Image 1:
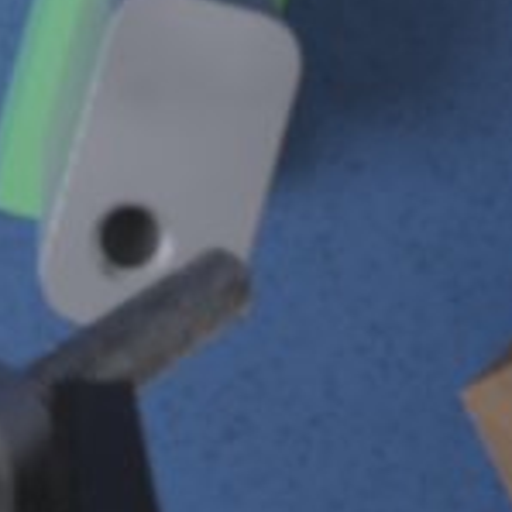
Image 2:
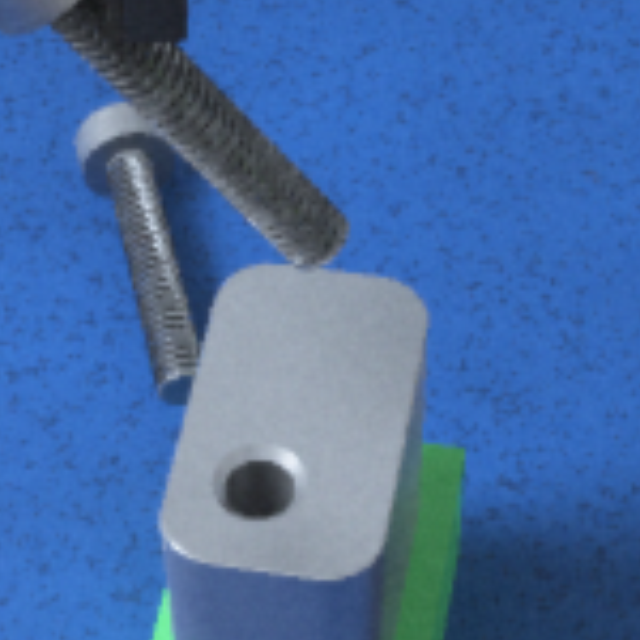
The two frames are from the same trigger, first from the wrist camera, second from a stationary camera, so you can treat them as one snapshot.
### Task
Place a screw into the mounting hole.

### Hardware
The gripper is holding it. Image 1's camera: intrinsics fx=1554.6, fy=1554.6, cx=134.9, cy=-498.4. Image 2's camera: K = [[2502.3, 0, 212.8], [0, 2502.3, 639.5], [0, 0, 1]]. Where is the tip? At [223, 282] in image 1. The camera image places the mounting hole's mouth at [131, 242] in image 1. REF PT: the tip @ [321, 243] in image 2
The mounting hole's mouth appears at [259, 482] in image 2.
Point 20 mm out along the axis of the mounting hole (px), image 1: [141, 319]
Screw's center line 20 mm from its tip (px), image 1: [134, 343]
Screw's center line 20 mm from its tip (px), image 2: [212, 133]
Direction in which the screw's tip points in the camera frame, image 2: [0.60, 0.47, 0.65]
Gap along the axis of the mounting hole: 30.7 mm
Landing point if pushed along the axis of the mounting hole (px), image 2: [322, 412]
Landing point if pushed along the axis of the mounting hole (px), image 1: [194, 170]

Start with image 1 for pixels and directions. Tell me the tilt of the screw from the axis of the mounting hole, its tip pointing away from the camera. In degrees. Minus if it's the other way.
14

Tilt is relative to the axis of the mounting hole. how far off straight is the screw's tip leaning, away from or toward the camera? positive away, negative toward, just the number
+14°

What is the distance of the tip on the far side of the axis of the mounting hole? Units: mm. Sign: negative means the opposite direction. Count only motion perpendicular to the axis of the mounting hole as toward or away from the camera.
-7.5

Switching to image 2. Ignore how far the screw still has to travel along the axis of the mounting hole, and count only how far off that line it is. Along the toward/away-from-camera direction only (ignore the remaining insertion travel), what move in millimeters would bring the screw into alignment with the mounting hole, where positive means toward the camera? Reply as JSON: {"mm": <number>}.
{"mm": 10.0}

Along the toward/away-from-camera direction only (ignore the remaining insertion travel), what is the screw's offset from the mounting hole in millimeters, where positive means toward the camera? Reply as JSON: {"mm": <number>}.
{"mm": -10.0}

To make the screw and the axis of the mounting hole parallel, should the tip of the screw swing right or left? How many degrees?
35 deg left

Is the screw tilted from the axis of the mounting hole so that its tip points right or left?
Right
